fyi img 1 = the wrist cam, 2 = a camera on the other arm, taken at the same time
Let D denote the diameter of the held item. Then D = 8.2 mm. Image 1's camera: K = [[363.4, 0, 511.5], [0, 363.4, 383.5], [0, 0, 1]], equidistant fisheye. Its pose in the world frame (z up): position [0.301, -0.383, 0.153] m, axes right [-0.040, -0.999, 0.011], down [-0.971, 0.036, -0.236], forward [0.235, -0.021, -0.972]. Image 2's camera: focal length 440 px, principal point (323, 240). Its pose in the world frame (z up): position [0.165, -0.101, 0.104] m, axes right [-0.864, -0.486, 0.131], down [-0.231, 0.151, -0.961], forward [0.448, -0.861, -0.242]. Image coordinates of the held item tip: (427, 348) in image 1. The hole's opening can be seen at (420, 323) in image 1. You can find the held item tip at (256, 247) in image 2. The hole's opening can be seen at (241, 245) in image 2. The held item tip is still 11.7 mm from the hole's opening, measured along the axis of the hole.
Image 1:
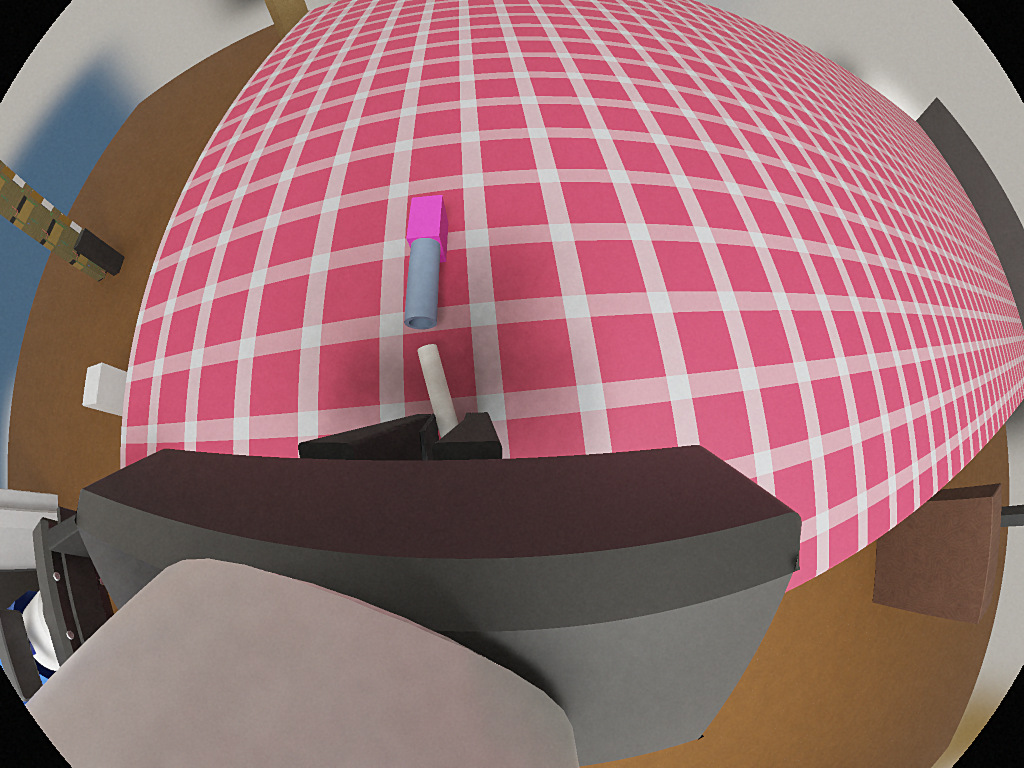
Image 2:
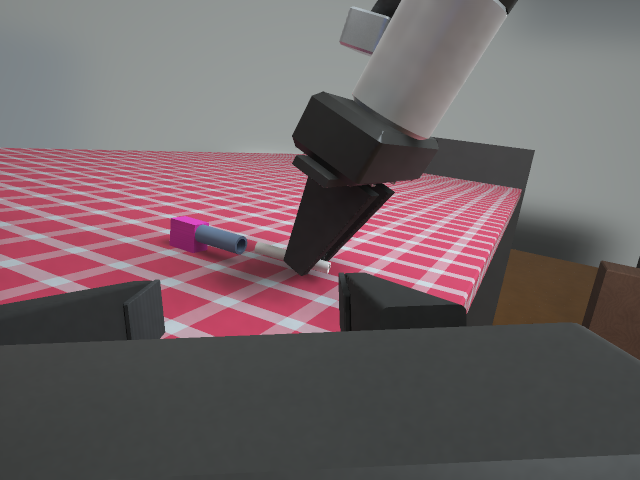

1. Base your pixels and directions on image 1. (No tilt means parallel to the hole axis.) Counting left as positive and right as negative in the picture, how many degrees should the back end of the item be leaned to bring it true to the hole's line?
15.6°
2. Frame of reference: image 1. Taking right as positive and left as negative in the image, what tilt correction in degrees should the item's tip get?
15.6°
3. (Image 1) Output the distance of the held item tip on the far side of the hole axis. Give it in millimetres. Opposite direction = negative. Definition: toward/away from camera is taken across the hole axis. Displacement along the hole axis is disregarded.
-1.8
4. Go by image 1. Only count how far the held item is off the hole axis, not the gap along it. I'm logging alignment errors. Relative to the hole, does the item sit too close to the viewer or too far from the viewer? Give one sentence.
It sits too close to the viewer.
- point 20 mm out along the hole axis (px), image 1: (418, 368)
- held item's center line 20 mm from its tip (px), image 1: (439, 395)
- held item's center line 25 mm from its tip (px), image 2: (288, 256)
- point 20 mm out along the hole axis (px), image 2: (263, 251)
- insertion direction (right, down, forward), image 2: [-0.86, -0.23, 0.45]
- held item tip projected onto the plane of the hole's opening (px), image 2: (244, 243)
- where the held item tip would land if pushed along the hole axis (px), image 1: (428, 321)
